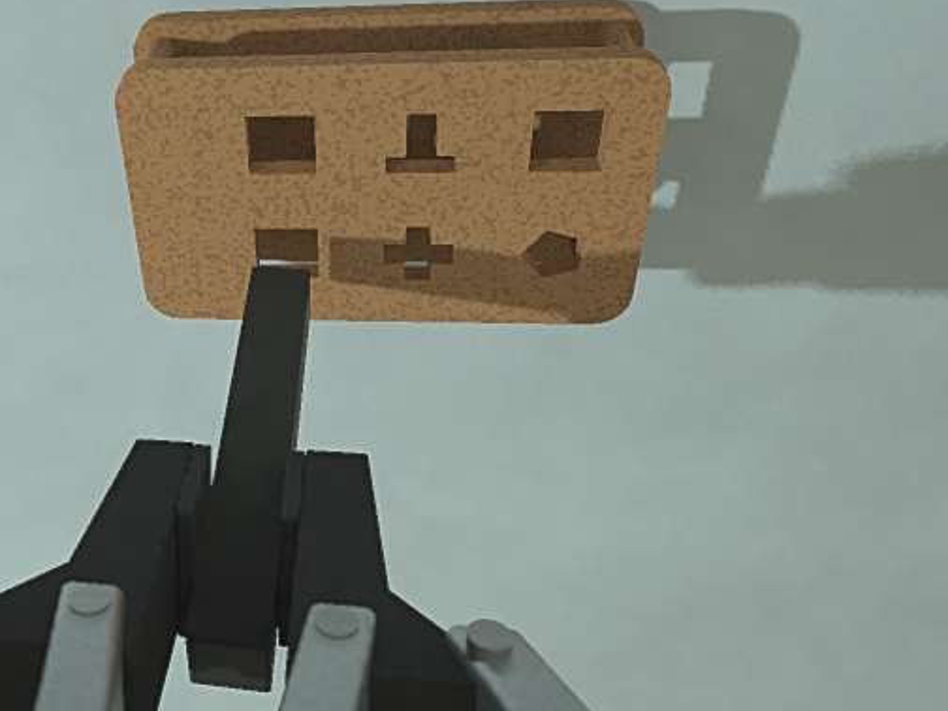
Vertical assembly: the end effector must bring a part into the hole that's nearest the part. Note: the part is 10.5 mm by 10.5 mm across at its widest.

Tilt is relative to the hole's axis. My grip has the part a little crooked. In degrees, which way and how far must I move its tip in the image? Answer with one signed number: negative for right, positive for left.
2°
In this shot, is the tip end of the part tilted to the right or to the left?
It's tilted to the right.
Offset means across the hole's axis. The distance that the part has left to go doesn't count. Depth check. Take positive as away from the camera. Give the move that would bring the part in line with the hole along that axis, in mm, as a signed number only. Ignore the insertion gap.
+1
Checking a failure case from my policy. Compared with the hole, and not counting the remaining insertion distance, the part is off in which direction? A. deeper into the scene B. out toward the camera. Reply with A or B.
B
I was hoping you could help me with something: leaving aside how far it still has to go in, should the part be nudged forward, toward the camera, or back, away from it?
back
